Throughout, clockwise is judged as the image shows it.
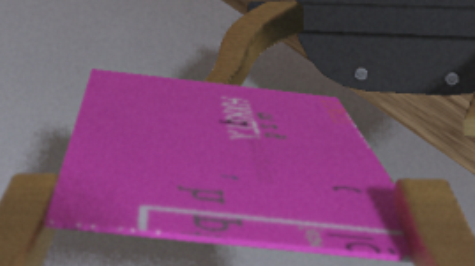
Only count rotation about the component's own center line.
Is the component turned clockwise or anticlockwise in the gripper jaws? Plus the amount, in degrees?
Clockwise, 7 degrees
